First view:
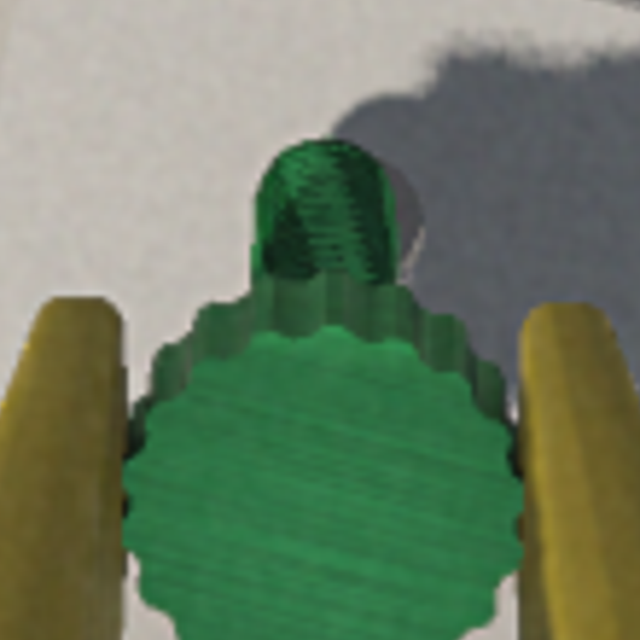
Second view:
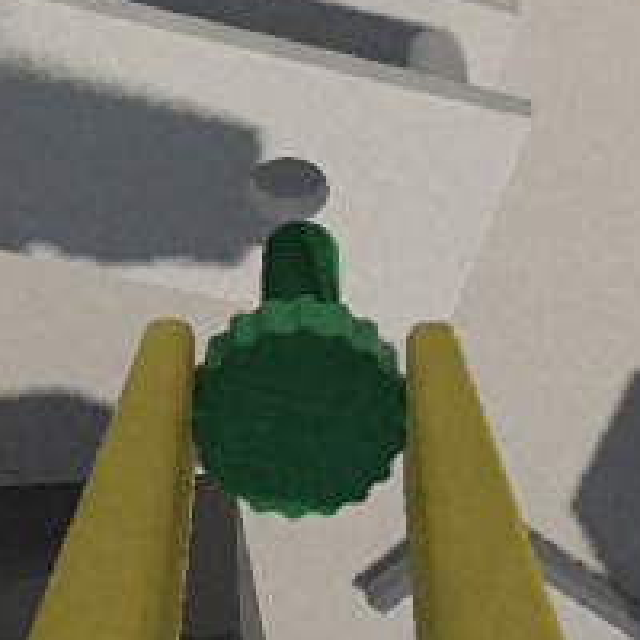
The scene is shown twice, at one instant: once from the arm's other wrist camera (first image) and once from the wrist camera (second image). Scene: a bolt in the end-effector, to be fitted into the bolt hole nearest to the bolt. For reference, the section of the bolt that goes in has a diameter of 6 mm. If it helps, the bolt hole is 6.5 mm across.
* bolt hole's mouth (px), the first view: [349, 227]
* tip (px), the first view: [325, 201]
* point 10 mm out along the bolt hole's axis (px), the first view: [354, 277]
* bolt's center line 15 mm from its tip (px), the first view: [323, 369]
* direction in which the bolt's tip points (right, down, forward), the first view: [0.02, -0.21, 0.98]
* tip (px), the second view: [300, 253]
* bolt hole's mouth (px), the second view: [288, 190]
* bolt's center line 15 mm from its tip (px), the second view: [299, 345]
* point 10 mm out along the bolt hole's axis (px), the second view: [284, 271]
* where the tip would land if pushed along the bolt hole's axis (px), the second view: [302, 211]
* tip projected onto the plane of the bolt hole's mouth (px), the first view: [323, 177]

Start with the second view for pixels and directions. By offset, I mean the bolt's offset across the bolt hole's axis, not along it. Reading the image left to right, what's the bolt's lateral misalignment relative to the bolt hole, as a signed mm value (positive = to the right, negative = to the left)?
+1.2 mm

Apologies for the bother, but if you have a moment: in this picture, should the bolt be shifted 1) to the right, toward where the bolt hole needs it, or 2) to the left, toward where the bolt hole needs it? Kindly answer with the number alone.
2

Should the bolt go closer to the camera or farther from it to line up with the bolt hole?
Closer

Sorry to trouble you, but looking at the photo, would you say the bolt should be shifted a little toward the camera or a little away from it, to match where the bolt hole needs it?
toward

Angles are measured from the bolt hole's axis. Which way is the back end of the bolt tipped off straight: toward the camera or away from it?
The back end is tipped toward the camera.

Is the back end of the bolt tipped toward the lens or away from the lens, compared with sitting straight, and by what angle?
Toward the lens, 13.5°

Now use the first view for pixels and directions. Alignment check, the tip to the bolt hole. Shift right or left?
right

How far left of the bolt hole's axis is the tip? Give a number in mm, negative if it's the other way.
1.1
